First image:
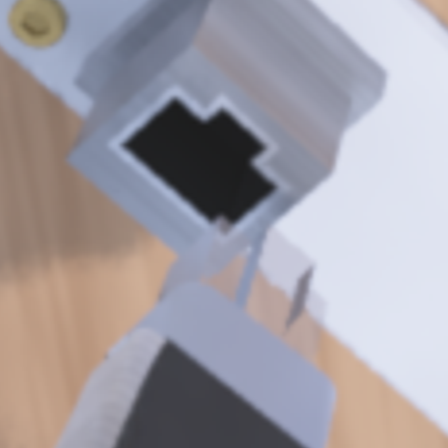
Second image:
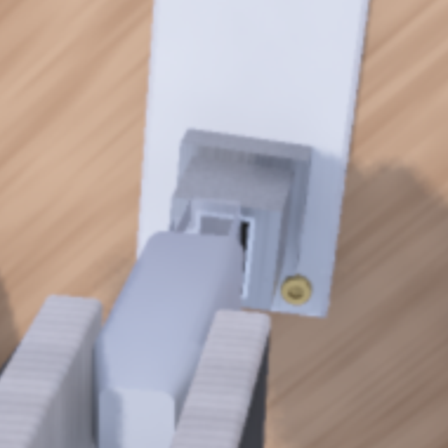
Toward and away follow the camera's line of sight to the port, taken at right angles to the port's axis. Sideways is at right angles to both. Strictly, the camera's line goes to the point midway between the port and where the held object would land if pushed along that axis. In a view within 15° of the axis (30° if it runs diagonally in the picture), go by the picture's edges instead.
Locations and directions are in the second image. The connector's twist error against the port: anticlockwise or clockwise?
The twist error is anticlockwise.

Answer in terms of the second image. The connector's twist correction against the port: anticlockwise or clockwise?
The twist correction is clockwise.

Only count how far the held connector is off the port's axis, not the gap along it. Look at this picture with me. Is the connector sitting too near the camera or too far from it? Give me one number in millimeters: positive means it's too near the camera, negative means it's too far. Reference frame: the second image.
+7.7 mm

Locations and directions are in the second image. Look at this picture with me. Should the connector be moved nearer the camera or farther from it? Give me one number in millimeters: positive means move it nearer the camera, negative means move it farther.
-7.7 mm
